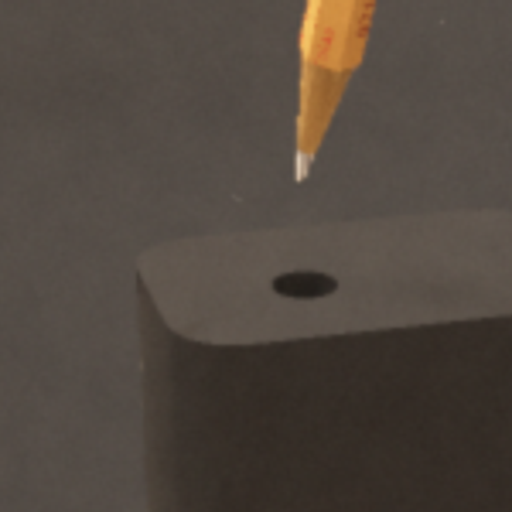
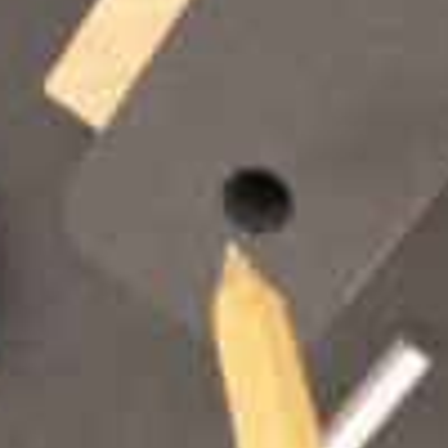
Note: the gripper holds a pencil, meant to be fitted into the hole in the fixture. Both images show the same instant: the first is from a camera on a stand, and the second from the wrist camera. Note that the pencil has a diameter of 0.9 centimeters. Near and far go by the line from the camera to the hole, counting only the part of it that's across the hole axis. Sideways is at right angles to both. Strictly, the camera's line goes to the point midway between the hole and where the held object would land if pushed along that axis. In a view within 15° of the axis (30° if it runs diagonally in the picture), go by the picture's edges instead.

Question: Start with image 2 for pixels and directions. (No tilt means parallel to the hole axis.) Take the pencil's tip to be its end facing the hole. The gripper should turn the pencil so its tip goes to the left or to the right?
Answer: So the tip goes to the right.
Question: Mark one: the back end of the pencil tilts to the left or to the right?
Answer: right
